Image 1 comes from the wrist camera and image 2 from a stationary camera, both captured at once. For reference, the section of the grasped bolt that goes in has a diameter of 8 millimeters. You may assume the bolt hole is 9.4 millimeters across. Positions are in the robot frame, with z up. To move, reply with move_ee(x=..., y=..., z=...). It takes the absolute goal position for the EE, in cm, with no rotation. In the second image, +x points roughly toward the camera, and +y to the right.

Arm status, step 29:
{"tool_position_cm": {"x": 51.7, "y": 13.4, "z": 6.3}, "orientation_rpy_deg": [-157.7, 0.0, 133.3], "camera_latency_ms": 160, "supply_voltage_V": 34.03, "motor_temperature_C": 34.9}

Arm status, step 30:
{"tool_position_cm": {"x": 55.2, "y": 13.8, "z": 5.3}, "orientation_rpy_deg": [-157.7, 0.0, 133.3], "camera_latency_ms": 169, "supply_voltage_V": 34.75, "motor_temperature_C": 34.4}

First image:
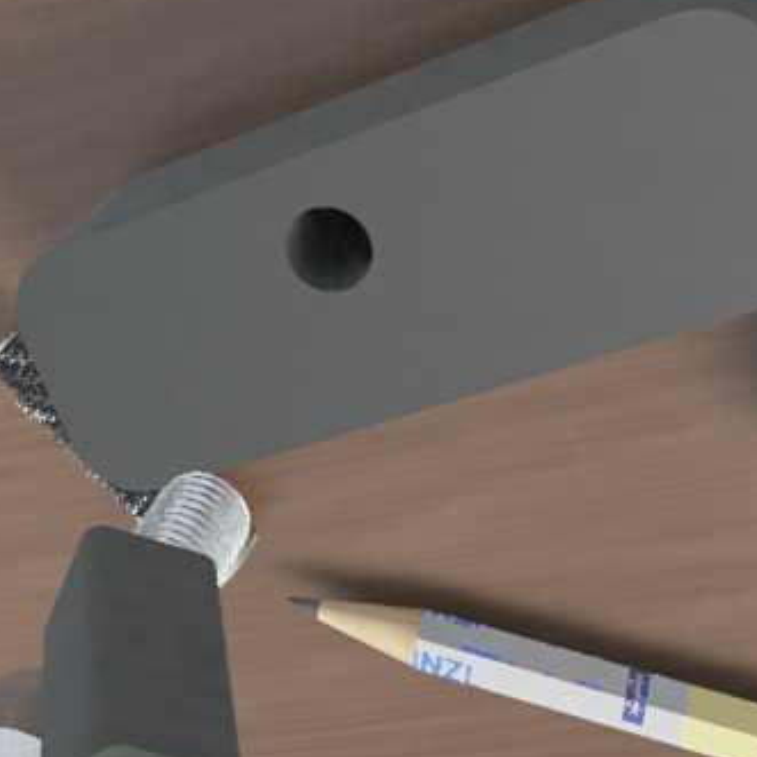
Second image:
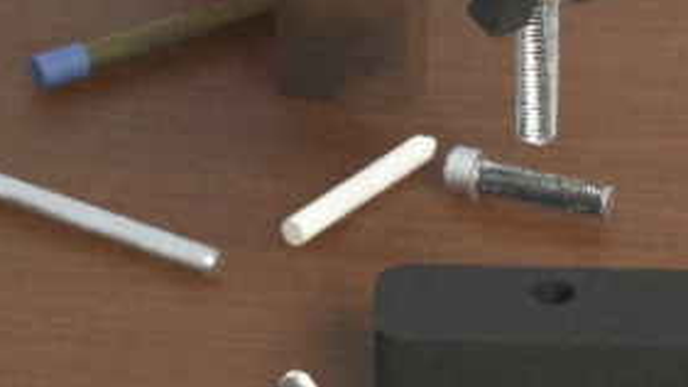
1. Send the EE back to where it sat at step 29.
move_ee(x=51.7, y=13.4, z=6.3)
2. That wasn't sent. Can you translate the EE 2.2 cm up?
move_ee(x=55.2, y=13.8, z=7.5)
